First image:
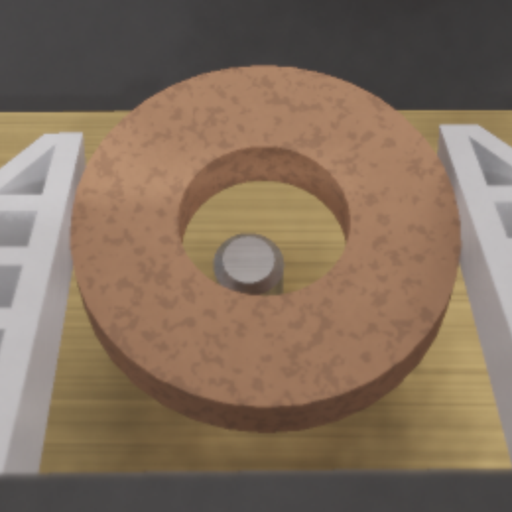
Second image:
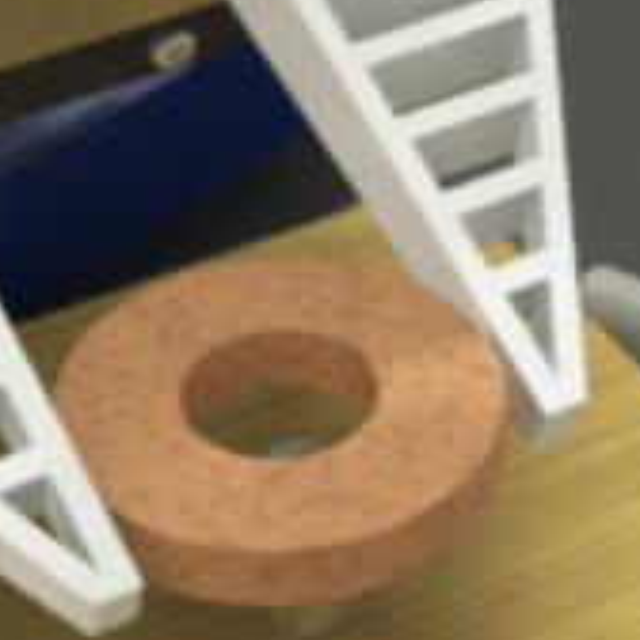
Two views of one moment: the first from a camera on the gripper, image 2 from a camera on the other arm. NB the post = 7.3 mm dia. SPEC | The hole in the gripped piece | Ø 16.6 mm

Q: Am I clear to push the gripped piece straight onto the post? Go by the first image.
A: Yes. It's lined up and straight, so slide it straight on.
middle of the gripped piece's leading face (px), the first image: [263, 250]
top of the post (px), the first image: [248, 259]
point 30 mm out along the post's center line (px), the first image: [245, 79]
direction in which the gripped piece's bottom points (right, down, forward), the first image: [0.04, 0.63, 0.78]
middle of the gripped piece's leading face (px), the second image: [282, 449]
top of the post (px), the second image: [299, 459]
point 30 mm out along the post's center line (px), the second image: [282, 172]
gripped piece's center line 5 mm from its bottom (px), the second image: [279, 405]
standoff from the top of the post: 0.19 cm
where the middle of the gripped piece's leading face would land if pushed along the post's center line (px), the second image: [283, 465]
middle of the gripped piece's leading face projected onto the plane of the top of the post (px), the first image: [263, 259]
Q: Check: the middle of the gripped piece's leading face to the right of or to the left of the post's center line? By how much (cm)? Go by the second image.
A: left, 0.14 cm
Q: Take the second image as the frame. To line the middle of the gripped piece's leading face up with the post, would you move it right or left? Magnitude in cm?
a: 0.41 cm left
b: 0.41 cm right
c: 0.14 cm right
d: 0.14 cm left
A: c
